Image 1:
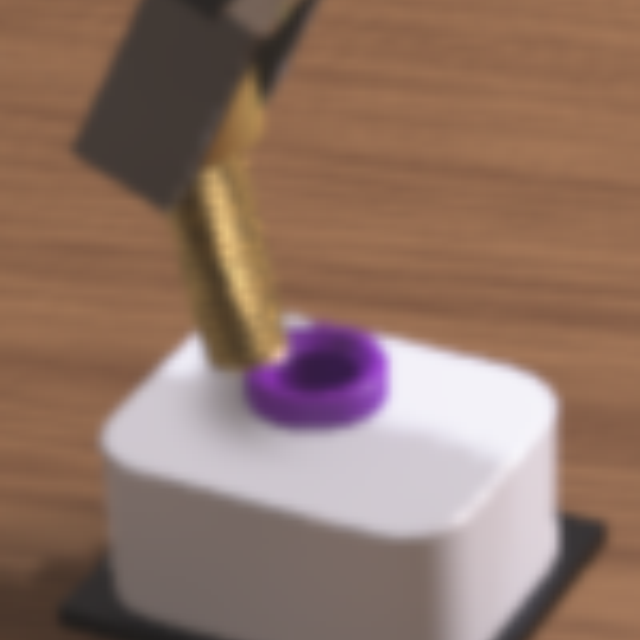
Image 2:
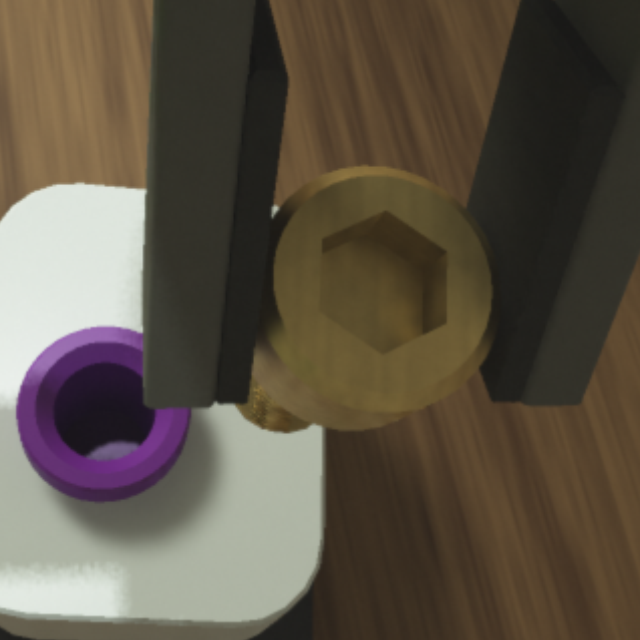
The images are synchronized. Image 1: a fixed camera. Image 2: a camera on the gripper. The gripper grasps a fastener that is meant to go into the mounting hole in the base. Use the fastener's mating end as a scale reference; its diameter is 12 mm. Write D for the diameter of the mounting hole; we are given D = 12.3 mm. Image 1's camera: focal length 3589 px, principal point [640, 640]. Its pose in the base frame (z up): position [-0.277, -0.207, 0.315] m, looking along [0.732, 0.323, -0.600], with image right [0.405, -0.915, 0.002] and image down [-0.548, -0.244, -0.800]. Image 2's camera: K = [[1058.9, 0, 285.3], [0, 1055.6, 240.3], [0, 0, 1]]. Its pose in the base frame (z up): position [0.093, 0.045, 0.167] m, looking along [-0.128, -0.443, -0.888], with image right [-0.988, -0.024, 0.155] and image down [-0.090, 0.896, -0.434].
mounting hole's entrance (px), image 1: [316, 361]
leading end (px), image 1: [246, 352]
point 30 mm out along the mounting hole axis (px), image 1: [304, 174]
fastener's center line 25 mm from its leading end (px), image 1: [206, 187]
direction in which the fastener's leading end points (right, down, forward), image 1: [0.15, 0.81, 0.56]
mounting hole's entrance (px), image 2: [105, 405]
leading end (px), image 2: [280, 380]
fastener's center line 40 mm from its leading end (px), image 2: [370, 294]
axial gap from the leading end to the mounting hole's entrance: 12.7 mm
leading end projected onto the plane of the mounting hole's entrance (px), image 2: [264, 413]
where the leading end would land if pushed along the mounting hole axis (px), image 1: [252, 430]
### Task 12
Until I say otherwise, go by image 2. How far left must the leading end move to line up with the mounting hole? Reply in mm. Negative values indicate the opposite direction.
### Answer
18.9
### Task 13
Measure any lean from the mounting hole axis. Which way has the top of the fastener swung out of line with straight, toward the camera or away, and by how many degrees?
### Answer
Toward the camera, 9°
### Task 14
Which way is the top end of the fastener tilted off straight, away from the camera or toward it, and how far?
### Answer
Toward the camera, 9 degrees
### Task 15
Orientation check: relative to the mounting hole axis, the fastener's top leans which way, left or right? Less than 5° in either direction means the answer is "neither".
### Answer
neither
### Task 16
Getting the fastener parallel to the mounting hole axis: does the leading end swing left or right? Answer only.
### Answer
right
